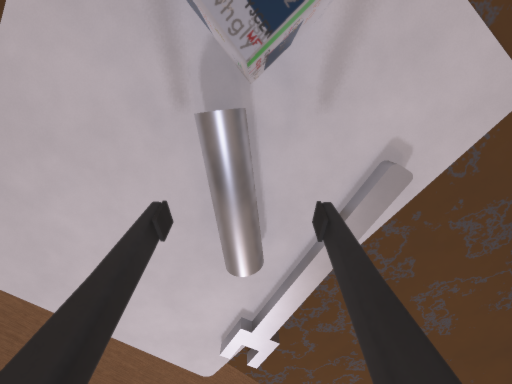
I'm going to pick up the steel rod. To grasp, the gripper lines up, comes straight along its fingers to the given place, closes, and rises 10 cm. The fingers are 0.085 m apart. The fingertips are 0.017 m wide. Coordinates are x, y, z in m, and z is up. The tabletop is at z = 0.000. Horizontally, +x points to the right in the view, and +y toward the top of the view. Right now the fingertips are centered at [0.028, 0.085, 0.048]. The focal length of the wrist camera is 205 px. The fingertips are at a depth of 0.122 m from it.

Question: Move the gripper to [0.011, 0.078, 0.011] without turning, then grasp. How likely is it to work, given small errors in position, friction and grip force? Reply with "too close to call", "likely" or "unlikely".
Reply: likely
